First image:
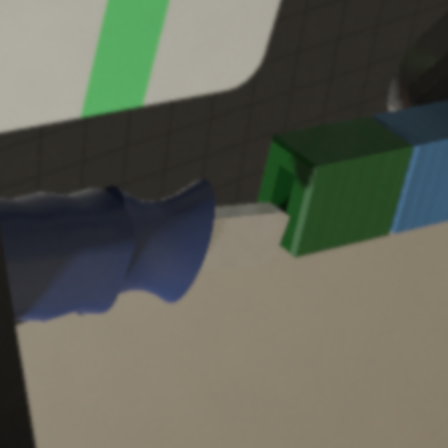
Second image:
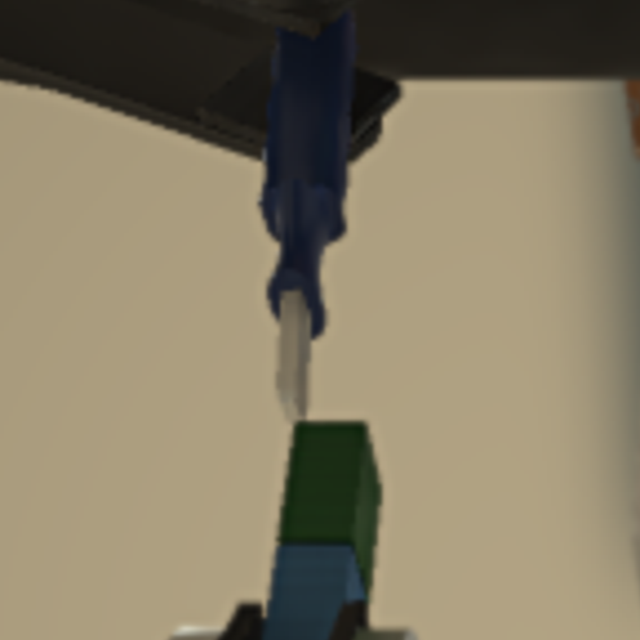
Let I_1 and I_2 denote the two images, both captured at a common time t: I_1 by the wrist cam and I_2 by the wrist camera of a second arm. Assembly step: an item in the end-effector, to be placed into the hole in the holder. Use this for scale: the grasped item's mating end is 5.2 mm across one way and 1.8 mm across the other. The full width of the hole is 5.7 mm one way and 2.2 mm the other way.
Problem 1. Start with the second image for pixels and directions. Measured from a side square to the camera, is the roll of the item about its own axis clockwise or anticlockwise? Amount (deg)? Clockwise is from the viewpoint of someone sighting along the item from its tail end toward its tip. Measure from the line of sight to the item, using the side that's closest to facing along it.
Hard to tell from this view: probably between 25° clockwise and 4° anticlockwise. I'd look again from closer, or from another side.
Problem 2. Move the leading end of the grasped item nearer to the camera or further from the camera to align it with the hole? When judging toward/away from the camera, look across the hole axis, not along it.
Nearer
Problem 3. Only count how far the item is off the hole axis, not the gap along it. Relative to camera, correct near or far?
Near
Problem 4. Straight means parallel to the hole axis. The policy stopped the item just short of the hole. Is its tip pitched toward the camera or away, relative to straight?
Its tip is pitched away from the camera.
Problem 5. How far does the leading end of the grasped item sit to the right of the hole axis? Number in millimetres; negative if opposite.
-4.6
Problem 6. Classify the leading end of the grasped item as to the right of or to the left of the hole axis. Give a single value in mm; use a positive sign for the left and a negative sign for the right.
4.6
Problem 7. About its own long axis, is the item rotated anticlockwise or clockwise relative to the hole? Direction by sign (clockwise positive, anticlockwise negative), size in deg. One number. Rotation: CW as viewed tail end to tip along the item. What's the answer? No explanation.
1
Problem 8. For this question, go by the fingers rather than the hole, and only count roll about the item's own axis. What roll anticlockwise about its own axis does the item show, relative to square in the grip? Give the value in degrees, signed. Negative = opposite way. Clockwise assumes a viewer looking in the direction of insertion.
-5
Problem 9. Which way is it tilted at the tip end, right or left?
right
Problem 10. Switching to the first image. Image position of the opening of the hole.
(280, 196)
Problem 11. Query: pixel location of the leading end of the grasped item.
(277, 232)
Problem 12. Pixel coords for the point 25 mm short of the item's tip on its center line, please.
(58, 255)
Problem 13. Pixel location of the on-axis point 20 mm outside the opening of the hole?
(101, 235)
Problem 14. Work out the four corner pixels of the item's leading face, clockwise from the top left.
(279, 209), (289, 217), (274, 255), (264, 247)
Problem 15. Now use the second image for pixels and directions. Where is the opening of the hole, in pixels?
(339, 453)
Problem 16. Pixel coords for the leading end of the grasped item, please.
(291, 413)
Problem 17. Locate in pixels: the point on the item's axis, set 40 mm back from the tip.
(314, 62)
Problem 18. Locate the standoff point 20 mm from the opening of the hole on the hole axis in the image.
(363, 278)
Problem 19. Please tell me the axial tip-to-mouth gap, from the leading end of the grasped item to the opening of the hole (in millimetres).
4.5 mm
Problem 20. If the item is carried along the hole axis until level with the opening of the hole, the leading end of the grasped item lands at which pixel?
(284, 454)
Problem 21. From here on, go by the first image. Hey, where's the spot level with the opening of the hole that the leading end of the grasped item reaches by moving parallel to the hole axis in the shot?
(315, 223)
